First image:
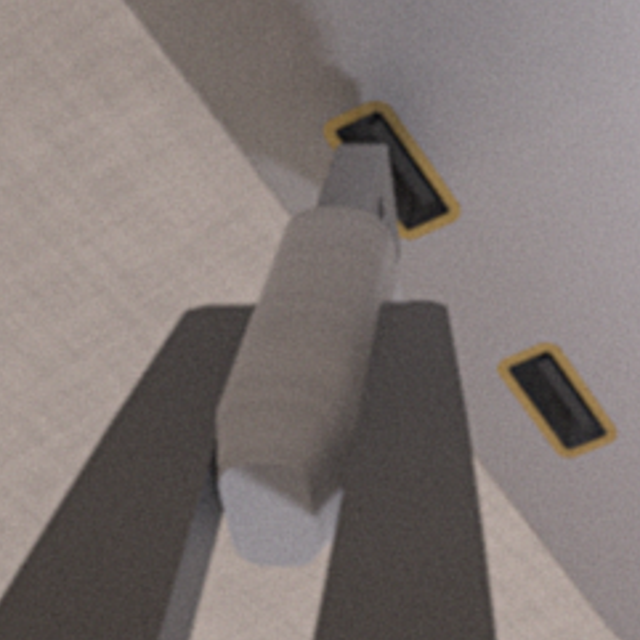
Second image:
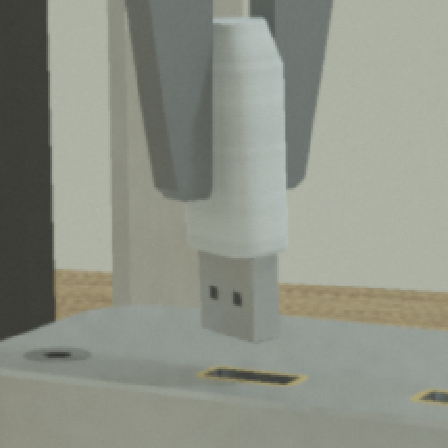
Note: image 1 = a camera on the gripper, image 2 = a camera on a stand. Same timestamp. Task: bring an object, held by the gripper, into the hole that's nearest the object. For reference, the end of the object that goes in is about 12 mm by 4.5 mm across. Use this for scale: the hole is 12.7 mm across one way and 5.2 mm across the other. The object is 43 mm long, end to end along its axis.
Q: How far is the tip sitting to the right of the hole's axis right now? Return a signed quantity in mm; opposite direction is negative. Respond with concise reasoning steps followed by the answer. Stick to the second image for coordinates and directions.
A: Tip at (240, 333), hole at (251, 376)
Gap along the axis ≈ 6.1 mm
Pushed straight in, it lands at (240, 376)
Its miss has a component of 11.1 px left
Scale that way ≈ 7.37 px/mm
Offset = 11.1 / 7.37 = 1.5 mm
=> -1.5
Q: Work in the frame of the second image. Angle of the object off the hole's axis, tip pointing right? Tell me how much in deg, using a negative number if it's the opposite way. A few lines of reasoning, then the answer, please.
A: Tip at (240, 333)
30 mm back along its center line: (232, 115)
If it were straight, that would be at (238, 114)
The difference has a component of 6.2 px left
At about 7.56 px/mm, that's 6.2 / 7.56 = 0.8 mm
Its back end leans asin(0.8 / 30) = 2° that way, so its tip points right
=> 2
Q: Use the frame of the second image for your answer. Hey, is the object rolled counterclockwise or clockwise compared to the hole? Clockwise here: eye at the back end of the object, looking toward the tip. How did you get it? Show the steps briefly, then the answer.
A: Across its tip, its midline runs from (226, 336) to (253, 330)
Matched to the hole, that would run from (232, 337) to (247, 329)
So it's rolled about 26° clockwise
=> clockwise
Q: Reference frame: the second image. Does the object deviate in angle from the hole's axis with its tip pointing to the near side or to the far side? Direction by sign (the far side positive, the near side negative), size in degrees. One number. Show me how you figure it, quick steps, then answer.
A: If it were straight, the object would be seen about 78° from end-on
It's seen about 76° from end-on
Its back end leans 78 - 76 = 2° to the near side, so its tip points to the far side
=> 2
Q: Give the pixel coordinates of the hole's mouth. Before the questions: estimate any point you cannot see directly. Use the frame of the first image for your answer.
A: (393, 171)
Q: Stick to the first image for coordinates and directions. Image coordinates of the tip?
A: (369, 199)
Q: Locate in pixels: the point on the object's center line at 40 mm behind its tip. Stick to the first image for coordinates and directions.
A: (277, 492)
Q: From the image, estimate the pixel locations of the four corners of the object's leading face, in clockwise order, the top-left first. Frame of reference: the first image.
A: (336, 142), (387, 143), (401, 254), (353, 253)
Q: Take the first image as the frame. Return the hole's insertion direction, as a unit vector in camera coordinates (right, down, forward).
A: [-0.05, -0.61, 0.79]
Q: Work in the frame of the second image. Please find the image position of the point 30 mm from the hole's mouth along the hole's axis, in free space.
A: (250, 159)
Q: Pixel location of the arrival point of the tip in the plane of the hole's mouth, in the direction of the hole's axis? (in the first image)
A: (378, 164)
